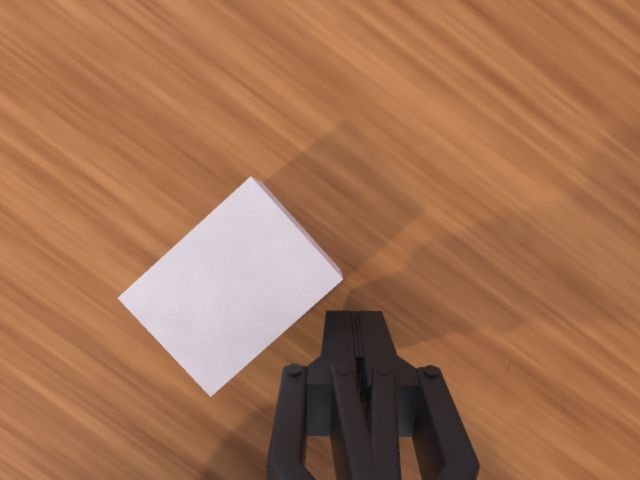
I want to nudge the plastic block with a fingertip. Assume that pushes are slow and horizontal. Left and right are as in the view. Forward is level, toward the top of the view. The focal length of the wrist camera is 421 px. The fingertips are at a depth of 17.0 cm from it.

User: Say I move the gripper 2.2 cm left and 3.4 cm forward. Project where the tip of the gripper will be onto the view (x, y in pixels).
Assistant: [297, 251]

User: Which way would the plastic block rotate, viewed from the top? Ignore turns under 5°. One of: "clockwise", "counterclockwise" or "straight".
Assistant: counterclockwise
